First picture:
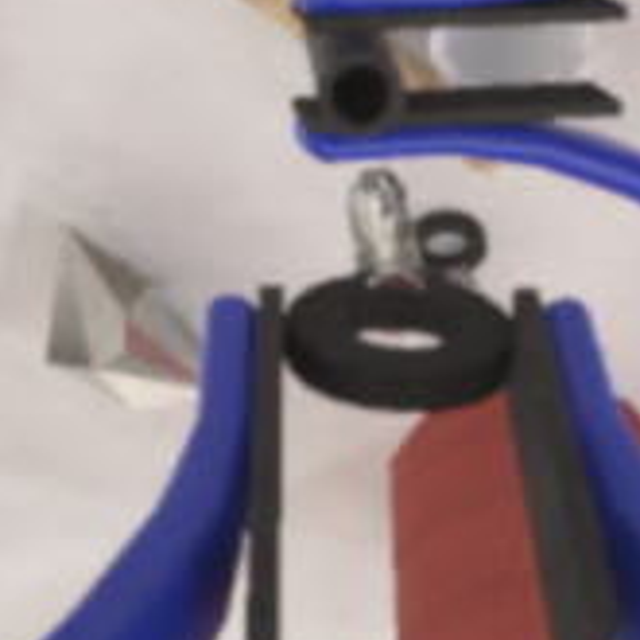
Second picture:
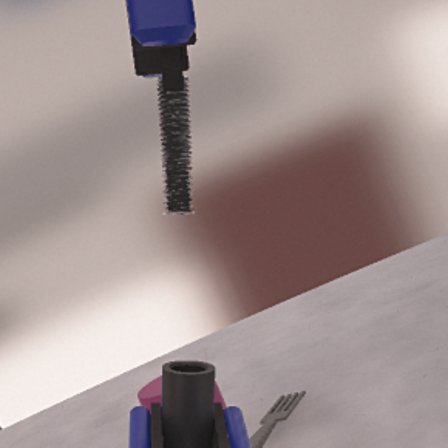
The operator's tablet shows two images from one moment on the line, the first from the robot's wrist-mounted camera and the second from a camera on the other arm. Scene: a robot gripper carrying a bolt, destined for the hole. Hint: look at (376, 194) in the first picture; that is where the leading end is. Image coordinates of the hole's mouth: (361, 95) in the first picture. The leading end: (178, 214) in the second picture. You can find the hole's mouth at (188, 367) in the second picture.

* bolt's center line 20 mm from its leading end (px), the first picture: (389, 279)
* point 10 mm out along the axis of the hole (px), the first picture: (368, 119)
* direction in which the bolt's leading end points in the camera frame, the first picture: [-0.01, -0.46, 0.89]
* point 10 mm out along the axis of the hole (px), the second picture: (189, 315)
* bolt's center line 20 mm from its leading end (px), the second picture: (174, 106)
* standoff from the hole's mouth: 28.7 mm
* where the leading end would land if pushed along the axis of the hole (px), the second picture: (177, 366)
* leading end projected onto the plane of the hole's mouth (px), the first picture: (354, 114)

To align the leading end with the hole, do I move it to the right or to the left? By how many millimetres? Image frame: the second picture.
2.2 mm right

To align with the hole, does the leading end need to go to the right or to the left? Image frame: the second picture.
right

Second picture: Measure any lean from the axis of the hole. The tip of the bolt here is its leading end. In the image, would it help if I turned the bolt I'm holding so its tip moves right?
No

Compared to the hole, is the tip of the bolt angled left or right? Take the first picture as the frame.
Right.

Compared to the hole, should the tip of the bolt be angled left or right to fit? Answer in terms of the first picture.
Left.

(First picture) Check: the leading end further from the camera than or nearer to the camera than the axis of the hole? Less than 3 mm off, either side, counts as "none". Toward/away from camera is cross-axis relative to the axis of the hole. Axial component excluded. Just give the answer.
none

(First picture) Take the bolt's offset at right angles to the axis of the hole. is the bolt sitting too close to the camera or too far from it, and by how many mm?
too far from the camera, 1.9 mm
